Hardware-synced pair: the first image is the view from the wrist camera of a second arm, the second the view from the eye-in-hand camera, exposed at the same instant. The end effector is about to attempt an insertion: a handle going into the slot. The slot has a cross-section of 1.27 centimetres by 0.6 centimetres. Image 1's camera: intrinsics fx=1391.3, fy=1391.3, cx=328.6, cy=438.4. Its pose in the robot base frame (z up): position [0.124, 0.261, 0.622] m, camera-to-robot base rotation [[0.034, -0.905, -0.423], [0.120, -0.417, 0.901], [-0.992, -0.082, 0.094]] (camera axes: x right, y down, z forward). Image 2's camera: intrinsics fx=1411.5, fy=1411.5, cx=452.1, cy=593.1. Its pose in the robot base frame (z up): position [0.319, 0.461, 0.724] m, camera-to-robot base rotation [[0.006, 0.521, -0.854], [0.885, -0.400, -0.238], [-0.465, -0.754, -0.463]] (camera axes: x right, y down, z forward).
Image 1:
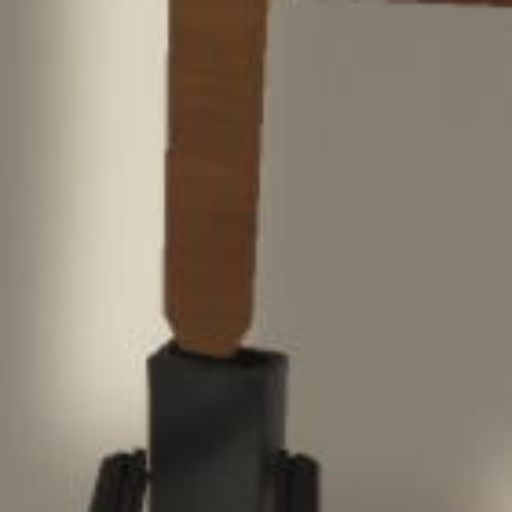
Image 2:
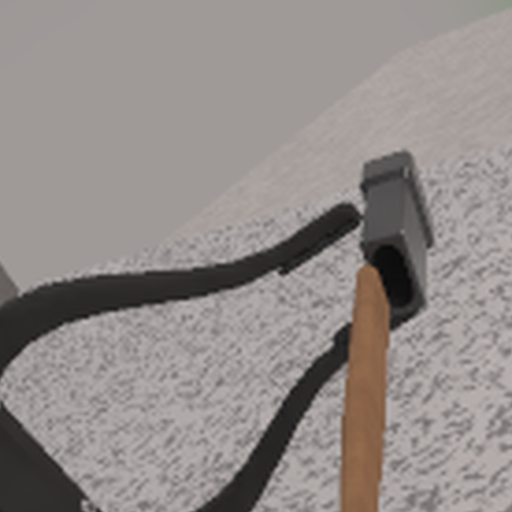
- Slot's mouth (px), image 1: x=218, y=354
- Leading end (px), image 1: x=206, y=350
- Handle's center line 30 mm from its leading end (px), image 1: x=215, y=88
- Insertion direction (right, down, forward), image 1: [-0.05, 0.90, 0.42]
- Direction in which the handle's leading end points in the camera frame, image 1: [-0.07, 0.90, 0.43]
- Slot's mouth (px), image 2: x=393, y=276
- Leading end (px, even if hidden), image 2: x=374, y=285
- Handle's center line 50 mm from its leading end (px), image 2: x=365, y=402
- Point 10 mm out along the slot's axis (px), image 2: x=392, y=295
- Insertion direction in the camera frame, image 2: [-0.01, -0.54, 0.84]
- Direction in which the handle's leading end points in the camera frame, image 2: [-0.02, -0.55, 0.84]
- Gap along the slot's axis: 2 mm
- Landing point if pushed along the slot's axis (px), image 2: x=374, y=281
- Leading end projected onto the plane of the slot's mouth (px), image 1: x=206, y=365
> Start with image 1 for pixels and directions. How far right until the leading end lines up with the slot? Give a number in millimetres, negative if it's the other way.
1
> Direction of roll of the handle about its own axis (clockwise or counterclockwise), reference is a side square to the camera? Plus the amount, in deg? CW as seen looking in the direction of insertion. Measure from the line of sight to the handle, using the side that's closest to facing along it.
Clockwise, 23°
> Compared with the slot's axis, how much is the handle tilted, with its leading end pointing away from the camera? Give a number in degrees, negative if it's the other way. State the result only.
0
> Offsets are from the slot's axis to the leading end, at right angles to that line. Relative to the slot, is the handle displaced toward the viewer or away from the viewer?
Toward the viewer
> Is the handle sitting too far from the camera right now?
No
